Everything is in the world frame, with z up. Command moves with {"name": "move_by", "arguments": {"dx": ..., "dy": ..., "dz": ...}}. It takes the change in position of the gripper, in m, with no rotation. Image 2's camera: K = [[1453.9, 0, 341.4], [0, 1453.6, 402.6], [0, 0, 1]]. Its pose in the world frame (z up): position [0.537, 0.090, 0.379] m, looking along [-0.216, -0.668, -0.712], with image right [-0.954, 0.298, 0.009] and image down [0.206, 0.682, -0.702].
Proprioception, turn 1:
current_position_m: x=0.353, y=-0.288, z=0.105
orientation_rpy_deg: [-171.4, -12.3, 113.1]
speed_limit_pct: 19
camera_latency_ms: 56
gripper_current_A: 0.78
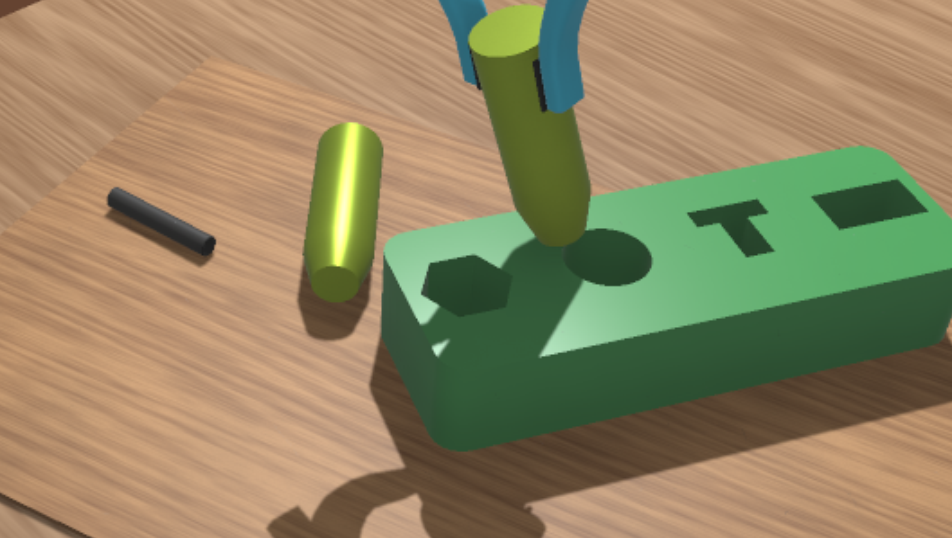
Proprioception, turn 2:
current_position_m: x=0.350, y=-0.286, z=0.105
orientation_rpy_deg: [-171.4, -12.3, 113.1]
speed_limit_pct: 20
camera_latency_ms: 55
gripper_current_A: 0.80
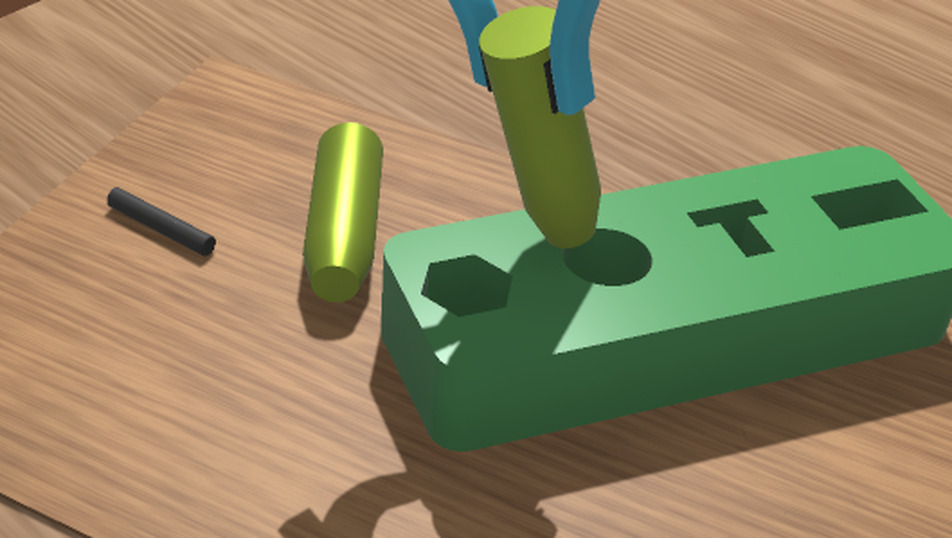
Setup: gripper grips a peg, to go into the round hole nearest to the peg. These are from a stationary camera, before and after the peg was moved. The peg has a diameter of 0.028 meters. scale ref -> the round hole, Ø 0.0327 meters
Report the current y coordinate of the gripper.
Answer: -0.286 m

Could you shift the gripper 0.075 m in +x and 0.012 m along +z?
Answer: {"name": "move_by", "arguments": {"dx": 0.075, "dy": 0.000, "dz": 0.012}}

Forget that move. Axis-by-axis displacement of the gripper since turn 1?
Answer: x=-0.003, y=0.002, z=0.000
